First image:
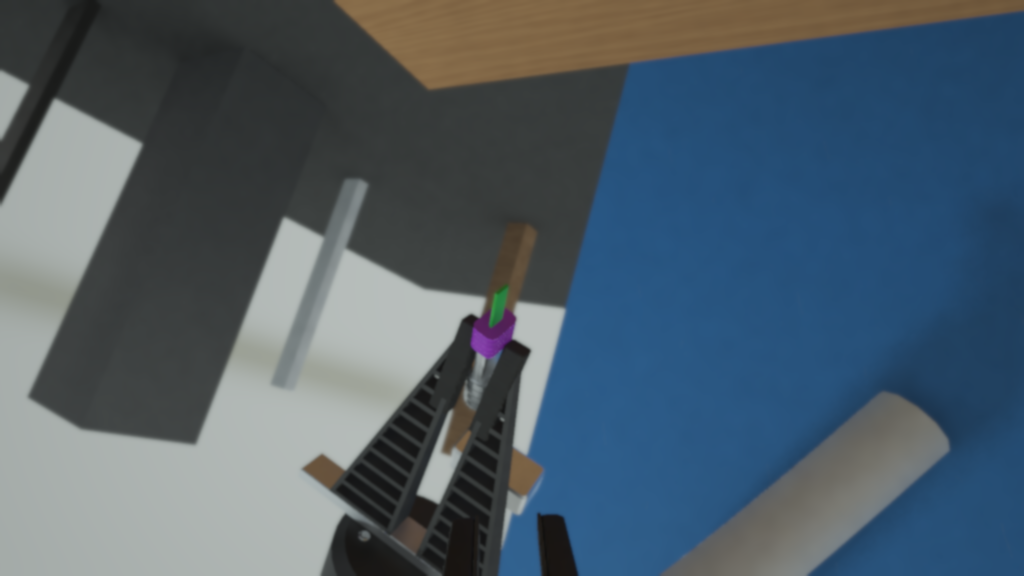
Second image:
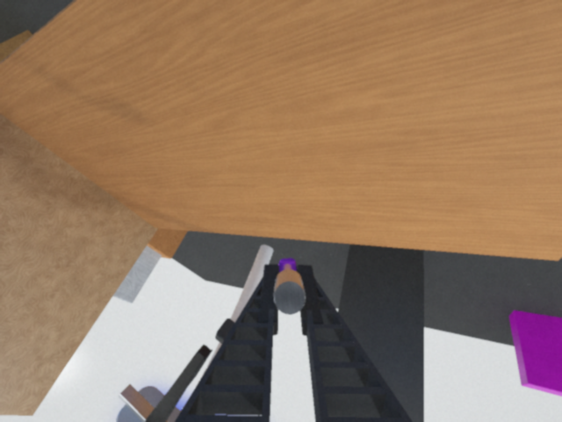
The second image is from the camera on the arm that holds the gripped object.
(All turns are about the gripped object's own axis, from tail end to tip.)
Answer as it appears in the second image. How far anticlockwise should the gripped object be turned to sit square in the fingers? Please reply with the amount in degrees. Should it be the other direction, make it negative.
-7.1
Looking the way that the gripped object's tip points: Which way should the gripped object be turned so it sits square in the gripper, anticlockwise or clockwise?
clockwise
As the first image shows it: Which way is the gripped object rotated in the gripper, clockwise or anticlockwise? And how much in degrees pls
7.1 degrees clockwise
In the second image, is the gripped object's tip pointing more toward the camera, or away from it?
away
